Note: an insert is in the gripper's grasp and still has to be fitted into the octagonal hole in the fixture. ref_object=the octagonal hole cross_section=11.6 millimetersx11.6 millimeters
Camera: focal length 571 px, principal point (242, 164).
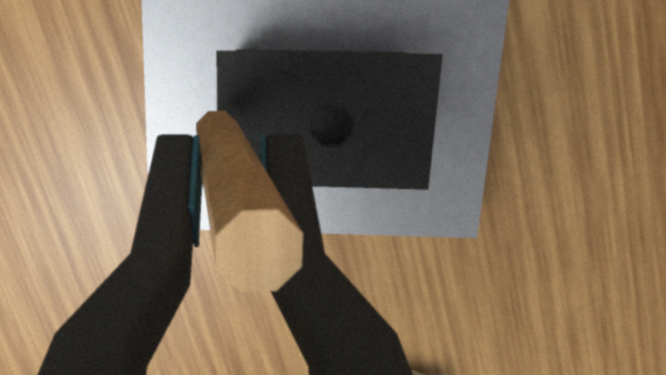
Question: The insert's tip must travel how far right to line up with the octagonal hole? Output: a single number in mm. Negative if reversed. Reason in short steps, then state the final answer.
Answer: Leading end at (216, 131), octagonal hole at (332, 125)
Gap along the axis ≈ 13.1 mm
Pushed straight in, it lands at (221, 121)
Its miss has a component of 111.5 px left
Scale that way ≈ 3.49 px/mm
Offset = 111.5 / 3.49 = 31.9 mm
Final answer: 31.9
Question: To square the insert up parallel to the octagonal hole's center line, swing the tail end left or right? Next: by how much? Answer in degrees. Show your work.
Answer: Leading end at (216, 131)
50 mm back along its center line: (234, 181)
If it were straight, that would be at (189, 191)
The difference has a component of 44.4 px right
At about 5.47 px/mm, that's 44.4 / 5.47 = 8.1 mm
Its tail end leans asin(8.1 / 50) = 9° that way, so its leading end points left
Final answer: 9 degrees left
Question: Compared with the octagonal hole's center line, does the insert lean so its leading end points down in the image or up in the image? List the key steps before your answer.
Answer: Leading end at (216, 131)
50 mm back along its center line: (234, 181)
If it were straight, that would be at (189, 191)
The difference has a component of 9.7 px up in the image
At about 5.22 px/mm, that's 9.7 / 5.22 = 1.9 mm
Its tail end leans asin(1.9 / 50) = 2° that way, so its leading end points down in the image
Final answer: down
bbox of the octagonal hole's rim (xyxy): [311, 105, 353, 145]
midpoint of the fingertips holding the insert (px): (230, 156)
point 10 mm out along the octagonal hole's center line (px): (336, 133)
